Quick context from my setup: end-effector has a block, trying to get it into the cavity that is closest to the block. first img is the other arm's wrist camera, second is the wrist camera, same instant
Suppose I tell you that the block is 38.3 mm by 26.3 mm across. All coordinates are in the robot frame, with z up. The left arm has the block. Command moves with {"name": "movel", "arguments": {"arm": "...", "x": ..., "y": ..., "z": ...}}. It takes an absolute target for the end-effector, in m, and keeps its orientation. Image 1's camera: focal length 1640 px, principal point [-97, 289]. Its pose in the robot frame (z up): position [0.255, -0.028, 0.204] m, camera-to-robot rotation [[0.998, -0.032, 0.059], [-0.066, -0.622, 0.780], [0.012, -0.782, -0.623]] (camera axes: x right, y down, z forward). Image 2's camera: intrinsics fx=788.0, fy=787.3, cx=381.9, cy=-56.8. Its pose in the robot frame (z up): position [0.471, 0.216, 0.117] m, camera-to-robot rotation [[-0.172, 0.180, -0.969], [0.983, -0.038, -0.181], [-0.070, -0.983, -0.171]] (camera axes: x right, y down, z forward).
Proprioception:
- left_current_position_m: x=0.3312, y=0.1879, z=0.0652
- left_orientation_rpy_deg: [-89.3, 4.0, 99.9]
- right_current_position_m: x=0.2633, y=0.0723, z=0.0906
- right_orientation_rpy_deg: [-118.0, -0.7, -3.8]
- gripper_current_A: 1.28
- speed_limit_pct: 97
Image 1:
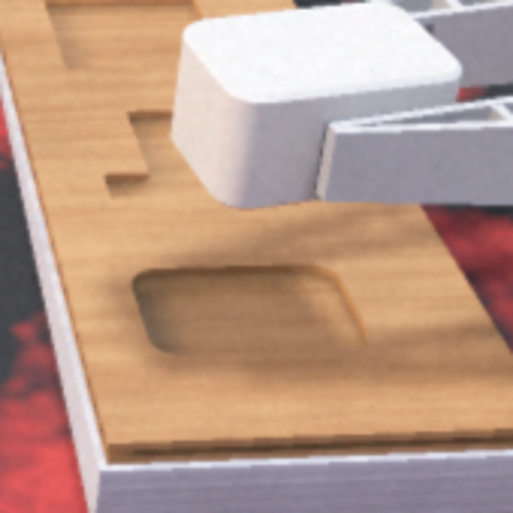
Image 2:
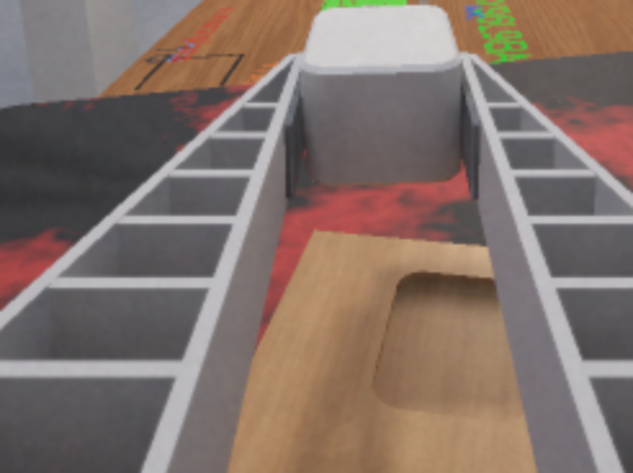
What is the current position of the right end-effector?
x=0.2633, y=0.0723, z=0.0906
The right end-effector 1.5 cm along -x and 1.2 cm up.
{"name": "movel", "arguments": {"arm": "right", "x": 0.2483, "y": 0.0723, "z": 0.1026}}
